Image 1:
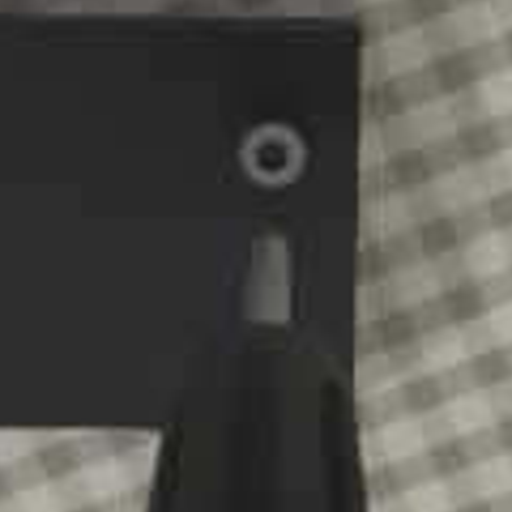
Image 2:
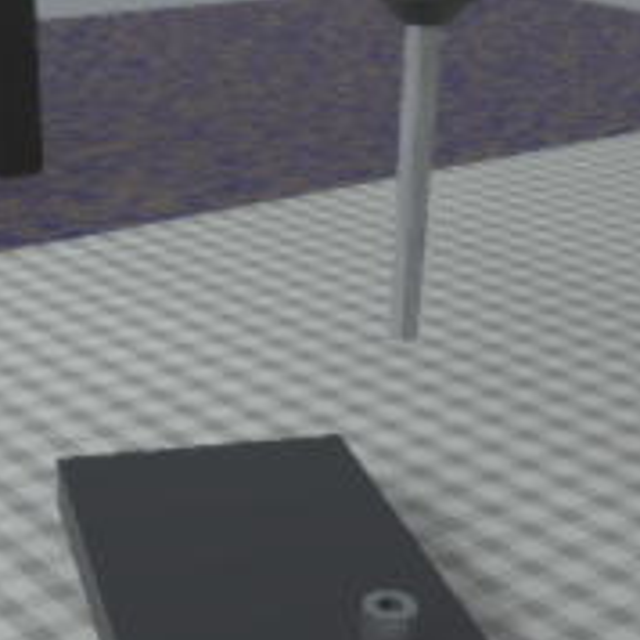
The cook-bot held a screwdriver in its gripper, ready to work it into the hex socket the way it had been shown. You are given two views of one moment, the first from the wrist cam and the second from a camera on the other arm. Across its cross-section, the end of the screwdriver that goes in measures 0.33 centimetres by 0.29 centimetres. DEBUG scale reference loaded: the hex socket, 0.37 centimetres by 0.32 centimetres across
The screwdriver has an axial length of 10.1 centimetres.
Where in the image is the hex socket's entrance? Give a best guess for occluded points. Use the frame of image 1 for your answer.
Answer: [272, 155]
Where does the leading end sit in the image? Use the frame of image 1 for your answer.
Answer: [270, 251]
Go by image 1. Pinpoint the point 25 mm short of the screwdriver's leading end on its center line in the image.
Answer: [266, 352]
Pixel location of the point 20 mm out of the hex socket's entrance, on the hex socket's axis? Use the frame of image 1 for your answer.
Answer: [271, 206]
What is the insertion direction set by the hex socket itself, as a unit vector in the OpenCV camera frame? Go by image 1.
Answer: [0.00, -0.22, 0.98]
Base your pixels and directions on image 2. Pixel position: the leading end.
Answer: [403, 337]
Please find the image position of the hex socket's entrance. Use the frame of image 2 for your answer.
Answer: [389, 604]
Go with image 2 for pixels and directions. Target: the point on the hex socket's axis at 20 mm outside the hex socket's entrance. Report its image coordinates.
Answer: [400, 447]
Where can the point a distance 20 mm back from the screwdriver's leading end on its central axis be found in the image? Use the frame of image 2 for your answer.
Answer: [415, 149]
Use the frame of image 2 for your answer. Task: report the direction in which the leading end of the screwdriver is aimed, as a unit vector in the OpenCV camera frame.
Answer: [-0.03, 0.89, 0.46]
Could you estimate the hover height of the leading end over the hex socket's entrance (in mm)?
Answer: 33
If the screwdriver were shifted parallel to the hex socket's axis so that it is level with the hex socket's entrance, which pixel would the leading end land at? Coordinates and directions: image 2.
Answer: [386, 604]
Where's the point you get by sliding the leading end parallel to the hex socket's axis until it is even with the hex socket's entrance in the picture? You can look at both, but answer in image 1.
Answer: [272, 159]
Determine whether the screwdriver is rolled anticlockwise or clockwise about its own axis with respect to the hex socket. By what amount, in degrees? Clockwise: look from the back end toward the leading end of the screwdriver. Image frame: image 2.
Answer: Can't tell exactly from this view: probably between 10.0° clockwise and 20.0° anticlockwise. A closer look or another angle would help.
